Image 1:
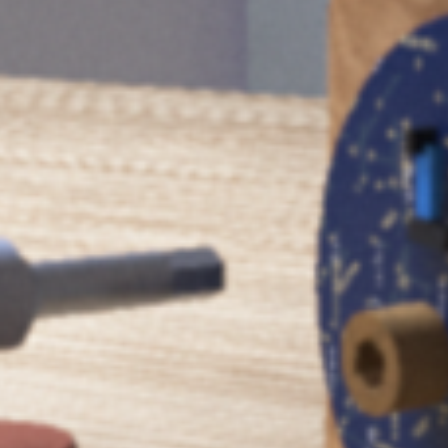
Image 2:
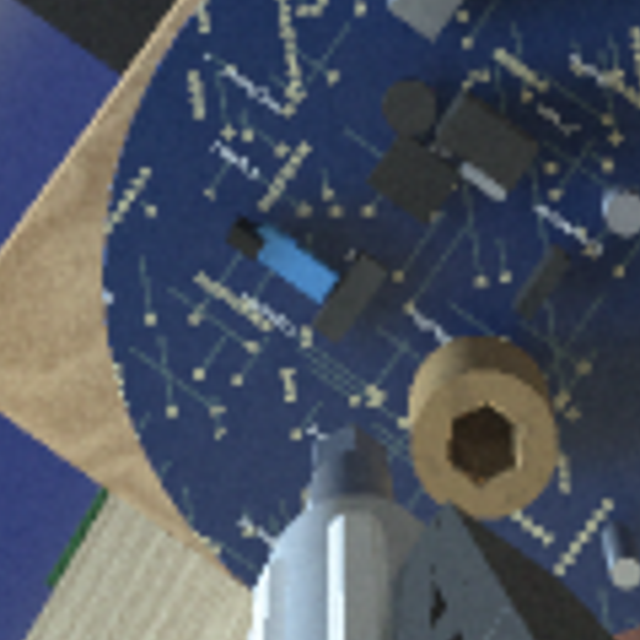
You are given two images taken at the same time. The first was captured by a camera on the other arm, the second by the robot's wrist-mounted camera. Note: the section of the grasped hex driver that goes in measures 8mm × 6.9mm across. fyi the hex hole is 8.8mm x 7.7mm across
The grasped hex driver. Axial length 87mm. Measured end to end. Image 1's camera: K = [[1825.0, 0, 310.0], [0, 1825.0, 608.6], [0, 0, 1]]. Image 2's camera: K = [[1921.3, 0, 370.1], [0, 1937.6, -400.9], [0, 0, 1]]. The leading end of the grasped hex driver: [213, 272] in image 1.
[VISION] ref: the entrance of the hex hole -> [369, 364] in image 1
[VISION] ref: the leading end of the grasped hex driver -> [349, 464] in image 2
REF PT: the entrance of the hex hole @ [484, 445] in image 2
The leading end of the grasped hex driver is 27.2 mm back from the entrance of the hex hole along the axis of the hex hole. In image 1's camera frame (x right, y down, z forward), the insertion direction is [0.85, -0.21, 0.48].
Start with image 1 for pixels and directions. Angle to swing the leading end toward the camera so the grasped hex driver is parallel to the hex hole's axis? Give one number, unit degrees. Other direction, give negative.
+9
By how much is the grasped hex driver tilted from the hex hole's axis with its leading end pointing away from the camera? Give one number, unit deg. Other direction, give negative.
+9
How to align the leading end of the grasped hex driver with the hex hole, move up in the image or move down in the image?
Down
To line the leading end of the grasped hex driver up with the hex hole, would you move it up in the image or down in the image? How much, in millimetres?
Down, 17.2 mm
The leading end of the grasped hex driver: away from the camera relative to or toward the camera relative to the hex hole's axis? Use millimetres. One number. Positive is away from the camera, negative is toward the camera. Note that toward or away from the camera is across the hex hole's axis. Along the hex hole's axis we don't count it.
-4.9
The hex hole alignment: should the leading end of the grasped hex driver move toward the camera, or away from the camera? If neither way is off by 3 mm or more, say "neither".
Away
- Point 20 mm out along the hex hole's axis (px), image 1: [258, 383]
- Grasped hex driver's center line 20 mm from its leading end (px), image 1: [98, 284]
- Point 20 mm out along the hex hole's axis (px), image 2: [496, 532]
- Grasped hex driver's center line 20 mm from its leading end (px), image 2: [352, 532]
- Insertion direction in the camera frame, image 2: [0.00, 0.00, 1.00]
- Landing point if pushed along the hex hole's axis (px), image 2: [352, 354]
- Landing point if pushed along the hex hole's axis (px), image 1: [369, 250]
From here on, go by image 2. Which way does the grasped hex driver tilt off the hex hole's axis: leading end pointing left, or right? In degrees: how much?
Left, 2°
